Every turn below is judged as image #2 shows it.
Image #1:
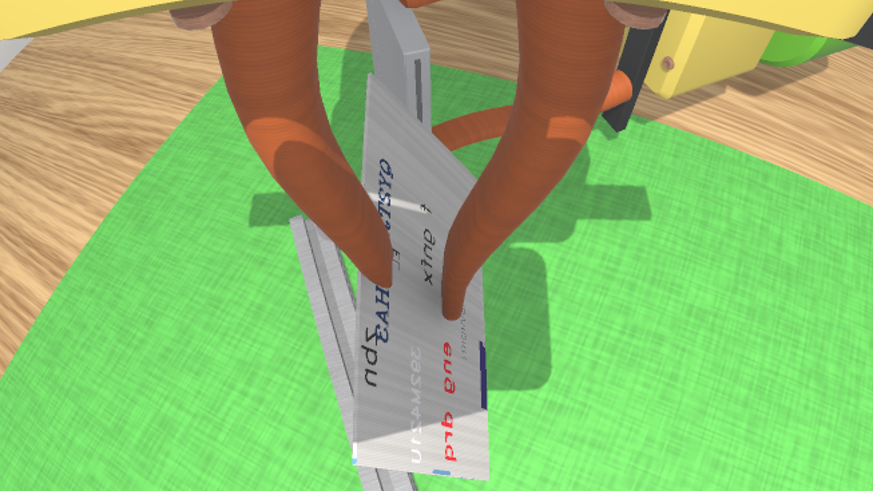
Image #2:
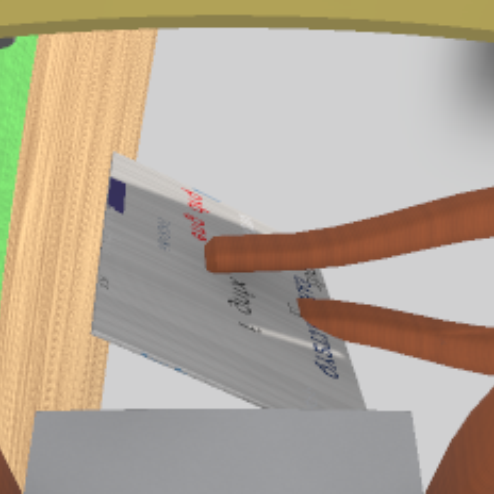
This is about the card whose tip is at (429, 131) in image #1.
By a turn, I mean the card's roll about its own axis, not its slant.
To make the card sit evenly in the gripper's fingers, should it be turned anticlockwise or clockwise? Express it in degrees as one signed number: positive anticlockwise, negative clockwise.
+31
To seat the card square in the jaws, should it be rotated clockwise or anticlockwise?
anticlockwise
